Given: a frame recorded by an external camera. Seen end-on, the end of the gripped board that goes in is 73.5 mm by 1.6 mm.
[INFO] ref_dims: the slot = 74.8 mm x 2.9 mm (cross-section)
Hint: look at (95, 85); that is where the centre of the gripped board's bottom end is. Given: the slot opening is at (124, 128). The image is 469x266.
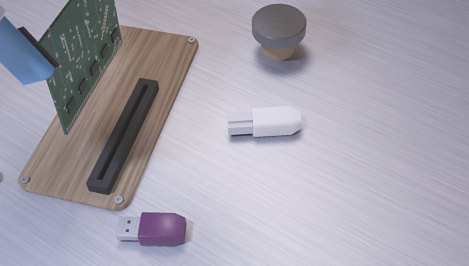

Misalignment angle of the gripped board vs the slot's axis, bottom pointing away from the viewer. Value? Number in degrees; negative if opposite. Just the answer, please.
-1

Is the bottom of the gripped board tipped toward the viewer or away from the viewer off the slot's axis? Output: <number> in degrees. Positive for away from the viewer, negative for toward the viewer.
-1

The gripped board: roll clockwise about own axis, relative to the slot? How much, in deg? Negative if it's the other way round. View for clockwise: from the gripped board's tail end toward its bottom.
0

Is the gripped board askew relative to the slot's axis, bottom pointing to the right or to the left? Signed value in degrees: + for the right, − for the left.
-2

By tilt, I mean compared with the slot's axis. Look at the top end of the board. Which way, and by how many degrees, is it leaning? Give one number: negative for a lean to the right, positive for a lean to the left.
-2°

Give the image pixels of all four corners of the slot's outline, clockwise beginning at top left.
(143, 84), (148, 85), (102, 179), (97, 178)

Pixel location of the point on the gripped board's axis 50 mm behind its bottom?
(76, 11)

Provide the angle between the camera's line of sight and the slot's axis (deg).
41°

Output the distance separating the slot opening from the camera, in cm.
35.3 cm

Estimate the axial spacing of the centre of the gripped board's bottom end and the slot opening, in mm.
38.5 mm

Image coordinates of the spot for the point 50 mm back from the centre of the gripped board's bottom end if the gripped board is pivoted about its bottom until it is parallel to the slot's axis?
(73, 13)

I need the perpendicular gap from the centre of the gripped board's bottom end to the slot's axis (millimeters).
8.9 mm
